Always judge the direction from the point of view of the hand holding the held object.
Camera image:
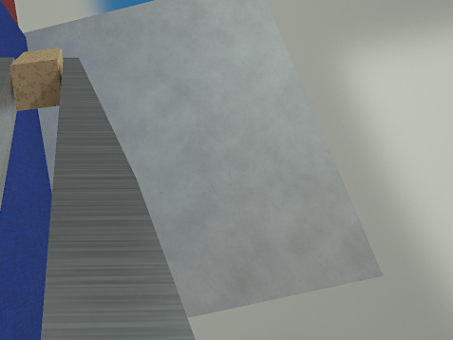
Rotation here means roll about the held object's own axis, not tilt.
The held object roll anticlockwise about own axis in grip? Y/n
yes

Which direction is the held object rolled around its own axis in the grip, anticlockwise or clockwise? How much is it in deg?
anticlockwise, 7 degrees
